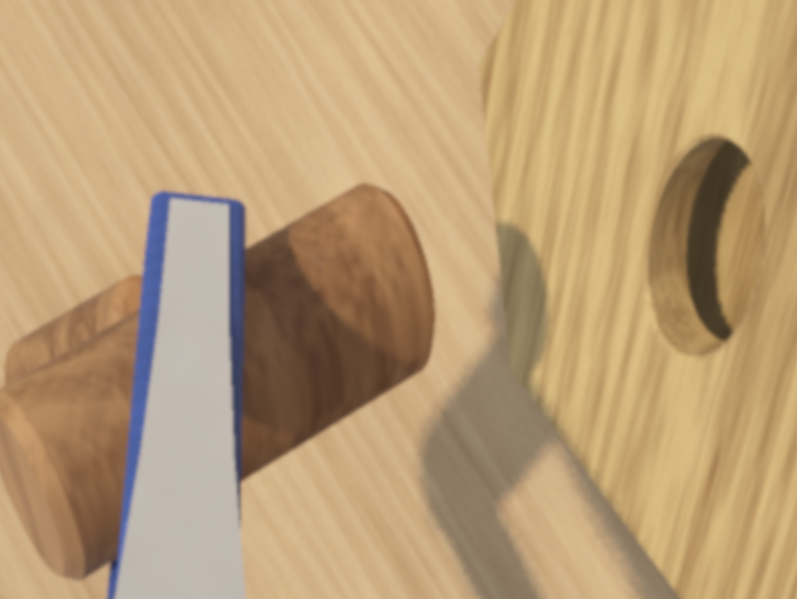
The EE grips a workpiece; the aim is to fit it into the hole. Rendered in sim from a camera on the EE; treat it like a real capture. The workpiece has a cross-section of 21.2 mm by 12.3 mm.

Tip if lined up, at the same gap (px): (499, 316)
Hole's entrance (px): (701, 250)
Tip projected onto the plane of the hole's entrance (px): (598, 214)

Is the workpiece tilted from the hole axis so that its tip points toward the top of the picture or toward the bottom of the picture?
Up

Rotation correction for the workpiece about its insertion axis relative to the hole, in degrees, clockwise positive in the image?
-4

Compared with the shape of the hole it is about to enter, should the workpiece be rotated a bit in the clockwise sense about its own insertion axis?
No
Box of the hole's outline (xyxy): [644, 138, 761, 356]

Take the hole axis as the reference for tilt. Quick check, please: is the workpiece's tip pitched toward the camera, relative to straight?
Yes

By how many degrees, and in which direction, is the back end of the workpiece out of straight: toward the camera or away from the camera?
15°, away from the camera
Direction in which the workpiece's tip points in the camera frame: [0.81, -0.49, 0.32]
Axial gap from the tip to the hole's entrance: 25 mm

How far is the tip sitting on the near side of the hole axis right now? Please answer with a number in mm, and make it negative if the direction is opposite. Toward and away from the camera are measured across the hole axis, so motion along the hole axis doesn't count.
-11

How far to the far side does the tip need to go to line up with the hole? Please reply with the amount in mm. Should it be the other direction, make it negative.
-11
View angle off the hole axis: 43 deg
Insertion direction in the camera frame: [0.79, -0.26, 0.56]
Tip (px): (399, 274)
